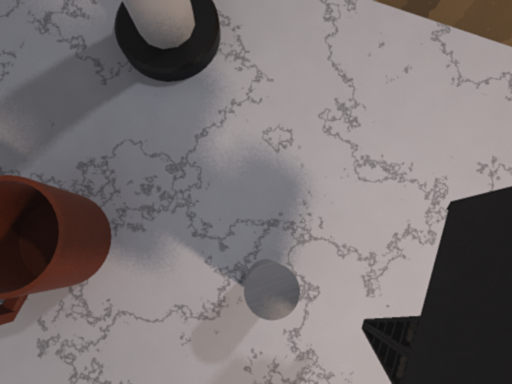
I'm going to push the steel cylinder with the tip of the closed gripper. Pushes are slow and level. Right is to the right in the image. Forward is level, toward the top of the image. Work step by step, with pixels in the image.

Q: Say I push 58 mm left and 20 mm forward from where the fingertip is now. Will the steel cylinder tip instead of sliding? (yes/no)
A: Center of mass: [268, 283]
Path: [369, 326] to [274, 293]
The push is 80 mm up, and the edge of the base is 16 mm past the center of mass.
Tipping takes table friction over about 0.2, and most tables have more.
Answer: yes
